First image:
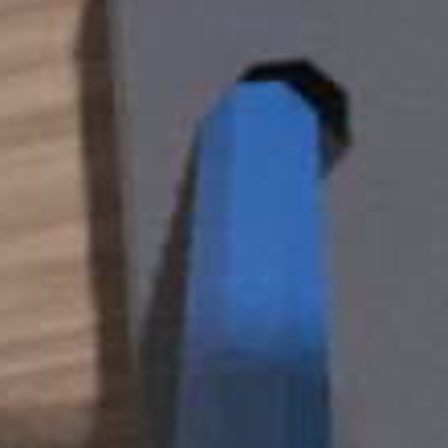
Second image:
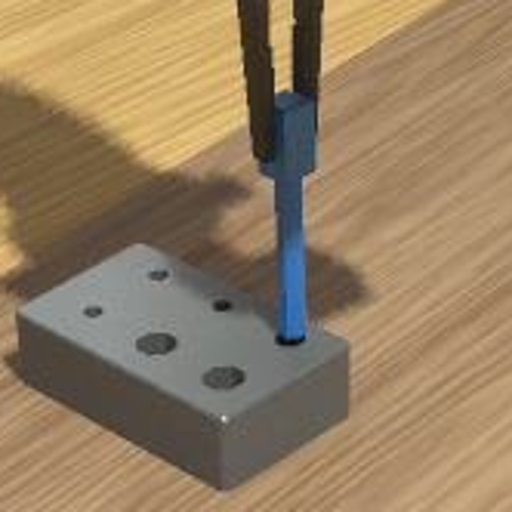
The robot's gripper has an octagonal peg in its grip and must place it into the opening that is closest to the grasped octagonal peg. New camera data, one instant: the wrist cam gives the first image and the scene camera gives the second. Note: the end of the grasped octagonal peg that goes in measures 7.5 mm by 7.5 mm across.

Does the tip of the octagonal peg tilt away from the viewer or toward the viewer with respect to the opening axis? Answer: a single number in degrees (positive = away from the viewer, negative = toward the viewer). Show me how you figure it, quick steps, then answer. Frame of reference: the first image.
If it were straight, the octagonal peg would be seen about 21° from end-on
It's seen about 24° from end-on
Its rear end leans 24 - 21 = 3° away from the viewer, so its tip points toward the viewer
So: -3
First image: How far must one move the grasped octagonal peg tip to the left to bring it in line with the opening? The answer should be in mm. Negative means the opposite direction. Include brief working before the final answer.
Tip at (259, 138), opening at (283, 128)
Gap along the axis ≈ 1.4 mm
Pushed straight in, it lands at (259, 130)
Its miss has a component of 24.5 px to the left
Scale that way ≈ 15.2 px/mm
Offset = 24.5 / 15.2 = 1.6 mm
So: -1.6
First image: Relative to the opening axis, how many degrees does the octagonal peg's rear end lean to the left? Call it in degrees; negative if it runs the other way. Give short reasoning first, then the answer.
Tip at (259, 138)
30 mm back along its center line: (254, 394)
If it were straight, that would be at (267, 358)
The difference has a component of 14.3 px to the left
At about 19.85 px/mm, that's 14.3 / 19.85 = 0.7 mm
Its rear end leans asin(0.7 / 30) = 1° that way, so its tip points to the right
So: 1
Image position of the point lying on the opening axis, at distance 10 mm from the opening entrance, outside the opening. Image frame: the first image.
(287, 188)
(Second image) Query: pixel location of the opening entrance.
(289, 338)
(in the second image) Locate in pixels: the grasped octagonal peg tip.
(293, 332)
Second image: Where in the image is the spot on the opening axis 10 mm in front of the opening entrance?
(289, 308)
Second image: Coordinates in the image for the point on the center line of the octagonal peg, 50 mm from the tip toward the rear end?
(287, 171)
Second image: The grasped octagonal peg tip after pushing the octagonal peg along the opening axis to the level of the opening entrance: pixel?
(293, 336)
